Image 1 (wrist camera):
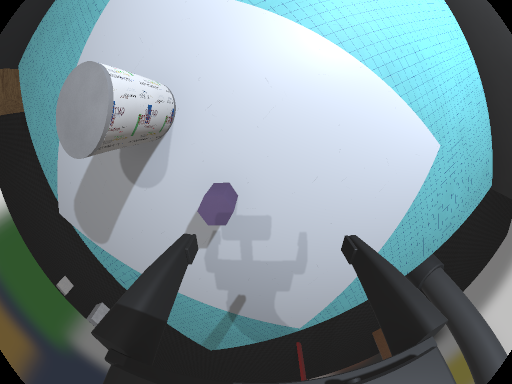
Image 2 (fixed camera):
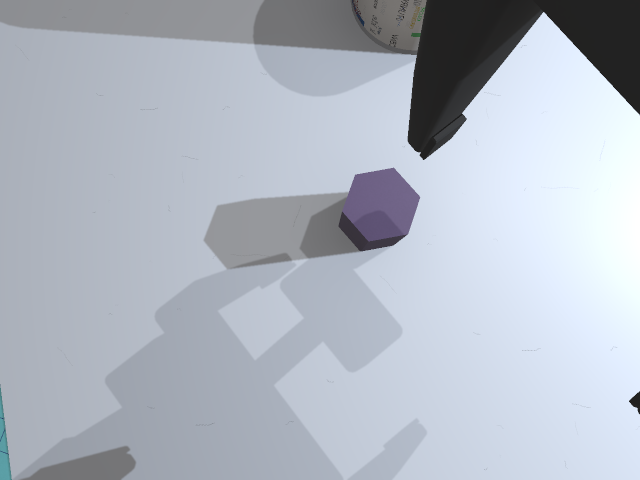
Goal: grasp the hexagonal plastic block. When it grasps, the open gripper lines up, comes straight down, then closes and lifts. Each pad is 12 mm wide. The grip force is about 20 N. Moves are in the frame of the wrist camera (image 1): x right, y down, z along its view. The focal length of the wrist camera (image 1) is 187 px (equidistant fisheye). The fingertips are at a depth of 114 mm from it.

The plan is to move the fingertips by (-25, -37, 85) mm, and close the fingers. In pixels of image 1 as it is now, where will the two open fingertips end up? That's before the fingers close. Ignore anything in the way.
(199, 187) and (287, 188)

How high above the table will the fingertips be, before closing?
17 mm

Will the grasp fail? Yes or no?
Yes

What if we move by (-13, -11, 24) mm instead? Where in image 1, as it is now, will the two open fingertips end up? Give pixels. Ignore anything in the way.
(190, 219) and (314, 222)

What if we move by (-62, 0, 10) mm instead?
(131, 232) and (250, 242)

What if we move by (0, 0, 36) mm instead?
(210, 230) and (324, 231)

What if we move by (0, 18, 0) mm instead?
(199, 267) and (339, 267)

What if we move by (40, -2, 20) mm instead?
(259, 233) and (373, 230)

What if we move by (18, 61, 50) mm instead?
(235, 288) and (331, 285)

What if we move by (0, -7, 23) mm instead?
(206, 225) and (330, 226)

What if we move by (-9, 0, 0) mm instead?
(185, 240) and (330, 243)
